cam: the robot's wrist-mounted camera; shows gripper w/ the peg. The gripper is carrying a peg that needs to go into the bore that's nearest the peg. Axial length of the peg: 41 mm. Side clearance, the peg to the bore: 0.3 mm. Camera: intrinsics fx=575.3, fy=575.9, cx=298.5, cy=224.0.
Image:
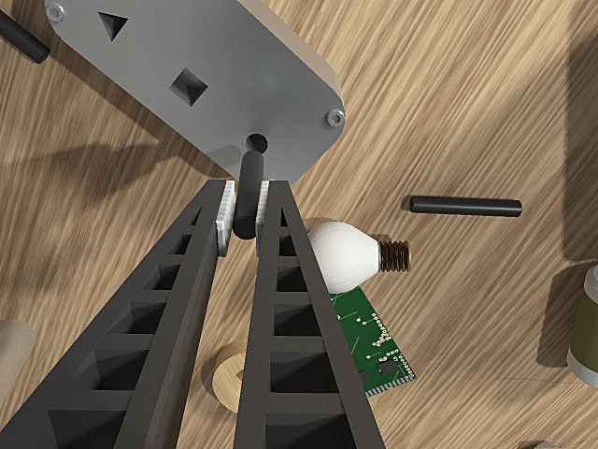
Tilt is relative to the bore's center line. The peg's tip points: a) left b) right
a
